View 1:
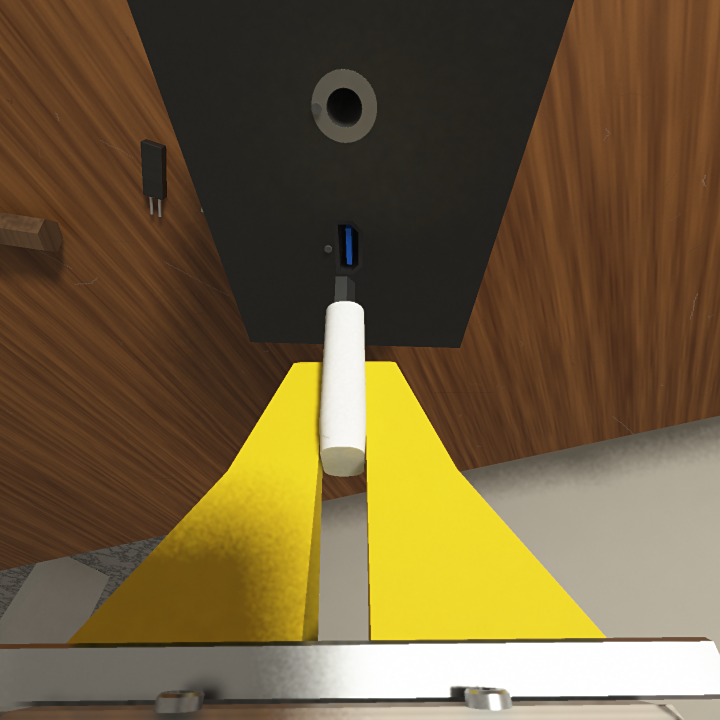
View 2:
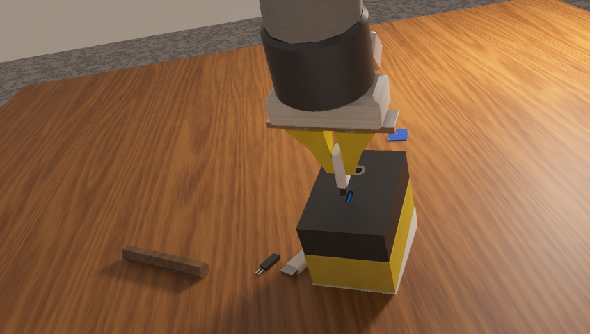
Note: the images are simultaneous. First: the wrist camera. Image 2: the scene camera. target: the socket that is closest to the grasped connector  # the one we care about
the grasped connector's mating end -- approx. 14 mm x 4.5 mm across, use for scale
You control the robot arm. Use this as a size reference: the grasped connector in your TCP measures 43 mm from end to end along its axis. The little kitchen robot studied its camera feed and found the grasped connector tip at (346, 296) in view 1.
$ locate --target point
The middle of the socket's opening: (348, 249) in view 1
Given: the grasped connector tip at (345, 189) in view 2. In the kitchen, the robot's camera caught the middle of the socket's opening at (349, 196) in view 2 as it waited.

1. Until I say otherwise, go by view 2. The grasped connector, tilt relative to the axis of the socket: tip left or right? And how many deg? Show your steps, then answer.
Tip at (345, 189)
30 mm back along its center line: (340, 162)
If it were straight, that would be at (338, 161)
The difference has a component of 1.5 px right
At about 1.3 px/mm, that's 1.5 / 1.3 = 1.2 mm
Its back end leans asin(1.2 / 30) = 2° that way, so its tip points left
Final answer: left, 2°
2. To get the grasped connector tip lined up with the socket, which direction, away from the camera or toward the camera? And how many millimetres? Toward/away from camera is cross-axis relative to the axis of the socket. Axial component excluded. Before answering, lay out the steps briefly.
View 2: tip at (345, 189), socket at (349, 196)
View 1: tip at (346, 296), socket at (348, 249)
Let g be the gap along the axis, d the offset away from view 2's camera, and s the offset to the right in view 2
s ≈ -2.0 mm
In view 2 it looks 6.1 mm out along the axis: 0.73 g + 0.68 d = 6.1
In view 1 it looks 11.5 mm out along the axis: 0.61 g - 0.7 d - 0.38 s = 11.5
Solving: g = 12.5 mm, d = -4.4 mm
Final answer: away, 4.4 mm
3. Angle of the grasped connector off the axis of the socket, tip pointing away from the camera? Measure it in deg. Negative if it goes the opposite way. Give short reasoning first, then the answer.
Tip at (345, 189)
30 mm back along its center line: (340, 162)
If it were straight, that would be at (338, 161)
The difference has a component of 0.7 px toward the camera
At about 0.82 px/mm, that's 0.7 / 0.82 = 0.9 mm
Its back end leans asin(0.9 / 30) = 2° that way, so its tip points away from the camera
Final answer: 2
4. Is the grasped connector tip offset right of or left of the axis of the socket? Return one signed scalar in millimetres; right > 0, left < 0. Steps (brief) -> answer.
Tip at (345, 189), socket at (349, 196)
Gap along the axis ≈ 12.5 mm
Pushed straight in, it lands at (347, 200)
Its miss has a component of 2.4 px left
Scale that way ≈ 1.22 px/mm
Offset = 2.4 / 1.22 = 2.0 mm
Final answer: -2.0
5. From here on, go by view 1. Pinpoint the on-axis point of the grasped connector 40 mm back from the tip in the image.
(343, 447)
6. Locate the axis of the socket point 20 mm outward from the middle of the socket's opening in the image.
(343, 304)
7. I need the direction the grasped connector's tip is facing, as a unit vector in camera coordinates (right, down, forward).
[-0.01, -0.81, 0.59]
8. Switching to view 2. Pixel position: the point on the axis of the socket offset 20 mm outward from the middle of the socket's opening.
(345, 178)
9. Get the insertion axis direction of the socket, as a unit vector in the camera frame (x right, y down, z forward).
[0.23, 0.75, 0.62]
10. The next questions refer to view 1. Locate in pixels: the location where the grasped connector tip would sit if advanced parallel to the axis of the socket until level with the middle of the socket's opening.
(348, 264)
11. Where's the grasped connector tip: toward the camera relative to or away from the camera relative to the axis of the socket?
away
